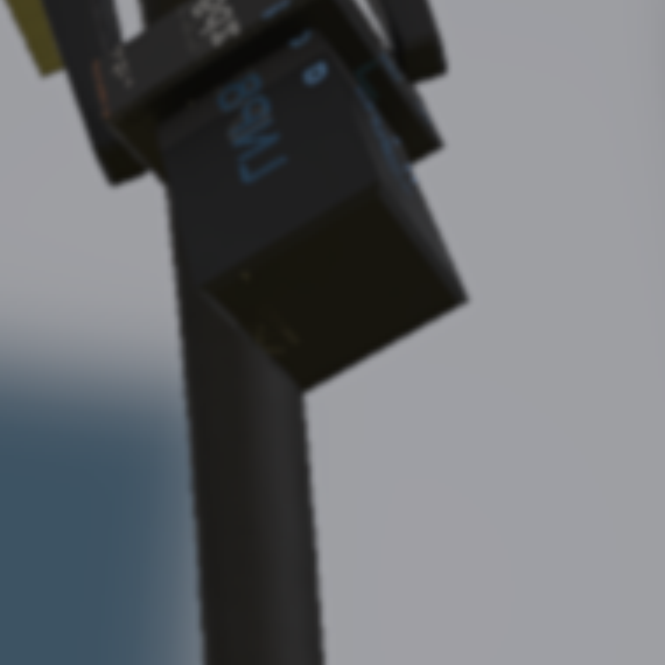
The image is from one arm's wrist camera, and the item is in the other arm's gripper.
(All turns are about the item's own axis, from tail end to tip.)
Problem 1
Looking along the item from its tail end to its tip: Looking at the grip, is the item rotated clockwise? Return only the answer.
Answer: Yes
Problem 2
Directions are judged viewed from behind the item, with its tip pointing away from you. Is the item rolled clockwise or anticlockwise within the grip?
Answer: Clockwise
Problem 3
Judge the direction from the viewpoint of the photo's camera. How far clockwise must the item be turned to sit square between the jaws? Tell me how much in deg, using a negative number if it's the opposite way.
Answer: 16
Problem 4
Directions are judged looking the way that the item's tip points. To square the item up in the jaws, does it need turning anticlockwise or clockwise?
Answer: Anticlockwise
